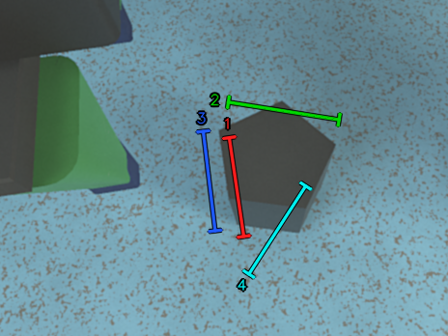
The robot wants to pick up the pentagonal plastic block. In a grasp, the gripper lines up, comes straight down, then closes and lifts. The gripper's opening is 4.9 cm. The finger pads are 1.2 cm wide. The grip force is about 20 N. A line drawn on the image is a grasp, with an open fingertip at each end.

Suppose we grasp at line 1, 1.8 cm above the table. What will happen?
It's held firmly, and lifts cleanly.
